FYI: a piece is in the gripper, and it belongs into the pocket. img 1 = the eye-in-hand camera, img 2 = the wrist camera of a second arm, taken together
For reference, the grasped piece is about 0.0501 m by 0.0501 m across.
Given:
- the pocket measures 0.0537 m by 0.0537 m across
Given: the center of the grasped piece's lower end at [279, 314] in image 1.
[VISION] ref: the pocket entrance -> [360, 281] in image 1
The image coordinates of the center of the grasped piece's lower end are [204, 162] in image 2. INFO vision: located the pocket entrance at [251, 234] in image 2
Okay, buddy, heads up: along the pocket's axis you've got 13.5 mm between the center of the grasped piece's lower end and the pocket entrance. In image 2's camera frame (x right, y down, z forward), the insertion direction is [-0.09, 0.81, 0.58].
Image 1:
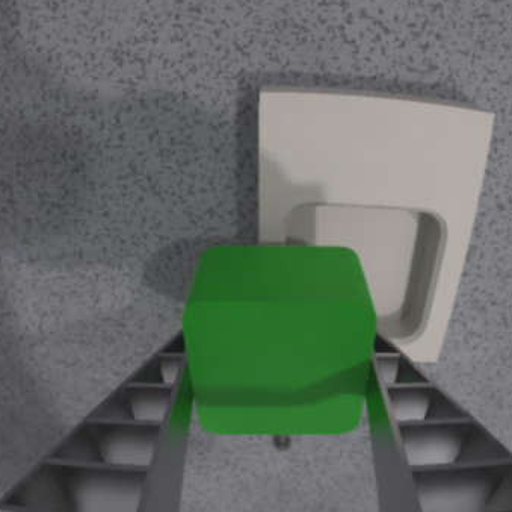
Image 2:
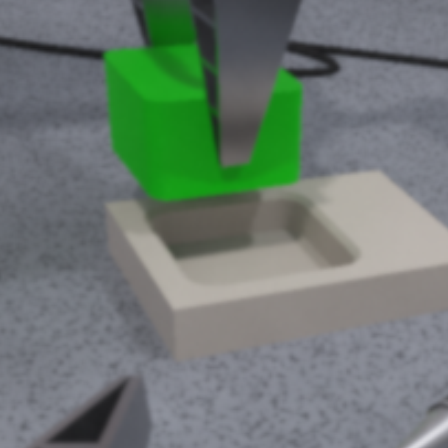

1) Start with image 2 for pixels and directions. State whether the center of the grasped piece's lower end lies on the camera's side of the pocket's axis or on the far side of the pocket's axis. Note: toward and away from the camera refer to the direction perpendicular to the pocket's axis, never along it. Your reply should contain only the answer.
far side
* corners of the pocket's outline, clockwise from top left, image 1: [286, 207], [446, 215], [418, 342], [282, 340]
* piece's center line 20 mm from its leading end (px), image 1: [279, 353]
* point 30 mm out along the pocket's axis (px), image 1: [374, 332]
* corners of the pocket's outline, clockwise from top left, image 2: [143, 210], [296, 191], [363, 259], [197, 286]
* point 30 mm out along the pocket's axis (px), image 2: [251, 144]
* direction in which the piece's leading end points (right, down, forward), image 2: [-0.09, 0.81, 0.58]
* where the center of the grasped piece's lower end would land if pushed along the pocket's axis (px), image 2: [205, 200]
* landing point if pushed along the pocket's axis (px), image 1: [279, 292]
